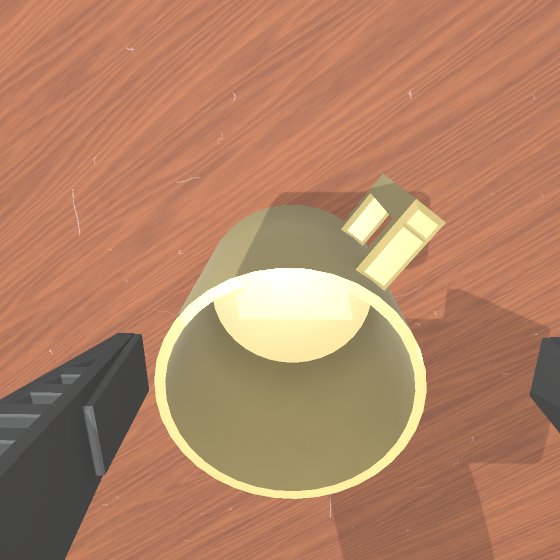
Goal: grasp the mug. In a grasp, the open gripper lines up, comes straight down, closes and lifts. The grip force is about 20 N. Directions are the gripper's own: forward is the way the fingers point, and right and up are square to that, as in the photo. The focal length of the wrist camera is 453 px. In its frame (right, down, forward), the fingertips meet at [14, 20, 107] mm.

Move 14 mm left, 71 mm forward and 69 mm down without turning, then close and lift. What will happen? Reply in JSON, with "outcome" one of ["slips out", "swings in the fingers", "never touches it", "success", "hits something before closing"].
{"outcome": "slips out"}
